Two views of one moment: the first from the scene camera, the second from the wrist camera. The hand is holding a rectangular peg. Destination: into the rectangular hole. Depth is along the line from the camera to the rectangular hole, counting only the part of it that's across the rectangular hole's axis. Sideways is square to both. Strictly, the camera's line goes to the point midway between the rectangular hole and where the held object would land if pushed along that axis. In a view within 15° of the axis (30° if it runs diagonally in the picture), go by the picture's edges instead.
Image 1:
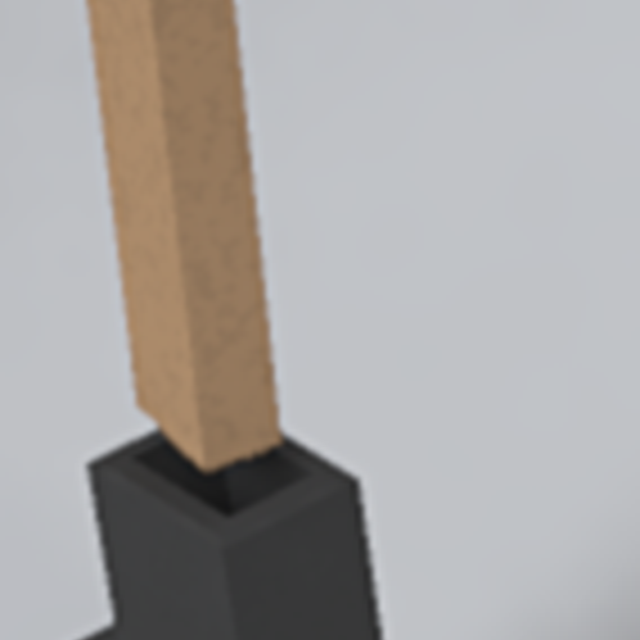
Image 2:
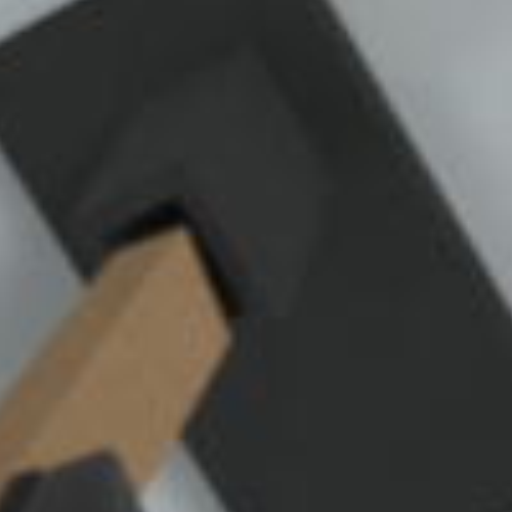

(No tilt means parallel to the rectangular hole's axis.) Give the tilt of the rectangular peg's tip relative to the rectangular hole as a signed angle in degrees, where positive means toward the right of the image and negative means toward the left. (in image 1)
-2°
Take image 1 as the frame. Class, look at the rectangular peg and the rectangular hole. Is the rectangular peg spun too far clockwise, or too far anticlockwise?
clockwise
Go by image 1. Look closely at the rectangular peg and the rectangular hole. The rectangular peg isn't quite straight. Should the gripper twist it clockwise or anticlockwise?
anticlockwise
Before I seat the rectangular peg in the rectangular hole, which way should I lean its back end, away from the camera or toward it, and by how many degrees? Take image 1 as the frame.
Away from the camera, by 2 degrees.
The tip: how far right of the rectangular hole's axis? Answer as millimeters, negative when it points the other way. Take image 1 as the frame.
-0.3
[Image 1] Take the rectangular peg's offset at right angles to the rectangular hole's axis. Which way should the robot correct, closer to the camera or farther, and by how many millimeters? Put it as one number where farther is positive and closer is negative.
-0.6 mm
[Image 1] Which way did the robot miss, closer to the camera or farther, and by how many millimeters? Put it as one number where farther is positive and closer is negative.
+0.6 mm
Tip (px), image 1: [209, 431]
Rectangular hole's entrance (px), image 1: [221, 465]
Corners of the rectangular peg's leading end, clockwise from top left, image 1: [150, 414], [210, 392], [269, 448], [209, 470]
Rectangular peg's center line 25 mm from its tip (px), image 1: [164, 40]
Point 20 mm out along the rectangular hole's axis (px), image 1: [171, 154]
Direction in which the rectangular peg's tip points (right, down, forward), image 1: [-0.07, 0.82, 0.56]
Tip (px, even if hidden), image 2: [174, 293]
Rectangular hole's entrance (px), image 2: [173, 274]
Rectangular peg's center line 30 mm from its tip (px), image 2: [71, 449]
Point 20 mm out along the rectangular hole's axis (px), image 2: [122, 378]
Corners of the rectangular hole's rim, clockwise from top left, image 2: [99, 237], [176, 195], [248, 311], [170, 353]
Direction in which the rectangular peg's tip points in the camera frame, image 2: [0.06, -0.21, 0.98]
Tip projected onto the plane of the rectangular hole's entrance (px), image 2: [179, 284]
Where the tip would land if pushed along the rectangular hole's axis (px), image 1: [214, 460]
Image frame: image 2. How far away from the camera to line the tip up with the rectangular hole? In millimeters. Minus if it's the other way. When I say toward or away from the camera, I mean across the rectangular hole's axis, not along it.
-0.4
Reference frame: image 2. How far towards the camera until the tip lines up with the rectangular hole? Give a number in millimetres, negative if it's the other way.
0.4
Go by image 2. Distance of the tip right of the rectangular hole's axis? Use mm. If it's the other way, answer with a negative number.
0.6
